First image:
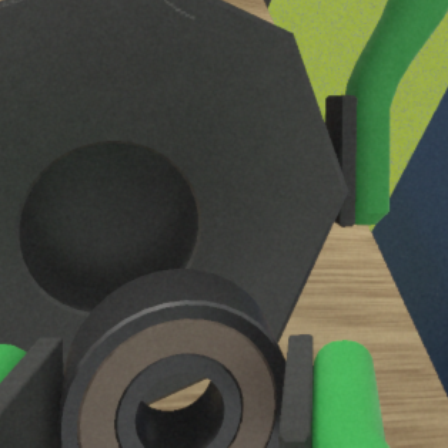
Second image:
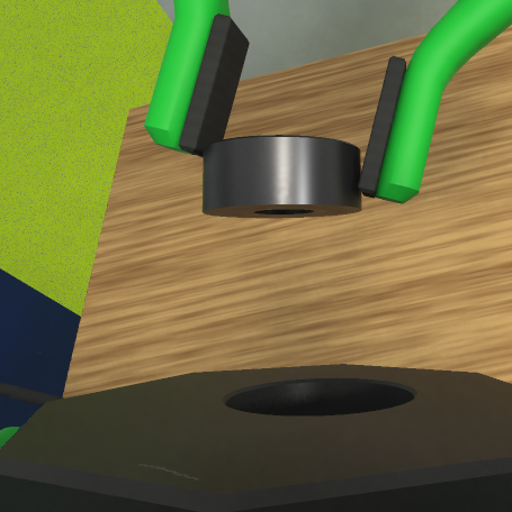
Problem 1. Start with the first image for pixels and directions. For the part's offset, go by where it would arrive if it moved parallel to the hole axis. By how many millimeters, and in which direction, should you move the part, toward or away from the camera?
8 mm toward the camera

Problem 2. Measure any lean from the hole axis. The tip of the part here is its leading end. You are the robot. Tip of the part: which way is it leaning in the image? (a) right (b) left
b

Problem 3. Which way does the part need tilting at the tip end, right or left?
Right

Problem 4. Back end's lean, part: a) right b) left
a

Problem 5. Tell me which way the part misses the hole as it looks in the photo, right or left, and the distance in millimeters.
Right, 7 millimeters

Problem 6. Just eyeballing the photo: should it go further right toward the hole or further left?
It should go further left.

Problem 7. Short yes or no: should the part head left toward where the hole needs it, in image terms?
Yes
